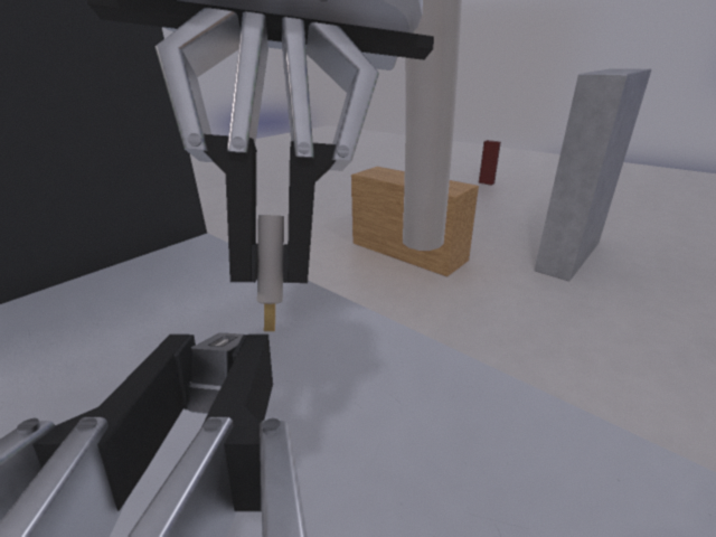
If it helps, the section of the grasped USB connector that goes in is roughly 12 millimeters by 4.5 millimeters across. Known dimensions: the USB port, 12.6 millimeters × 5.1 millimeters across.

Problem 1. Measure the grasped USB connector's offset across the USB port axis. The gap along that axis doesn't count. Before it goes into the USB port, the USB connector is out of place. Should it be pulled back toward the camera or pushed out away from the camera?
Pulled back

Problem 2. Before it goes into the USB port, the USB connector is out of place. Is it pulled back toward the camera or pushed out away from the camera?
Pushed out

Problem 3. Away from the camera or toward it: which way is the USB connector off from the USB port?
away

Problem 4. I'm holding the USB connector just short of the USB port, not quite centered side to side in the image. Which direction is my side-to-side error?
Rightward.

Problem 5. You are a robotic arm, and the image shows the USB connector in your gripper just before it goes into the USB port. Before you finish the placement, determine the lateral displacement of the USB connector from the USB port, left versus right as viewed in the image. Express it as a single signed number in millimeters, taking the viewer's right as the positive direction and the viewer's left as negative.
+18.1 mm
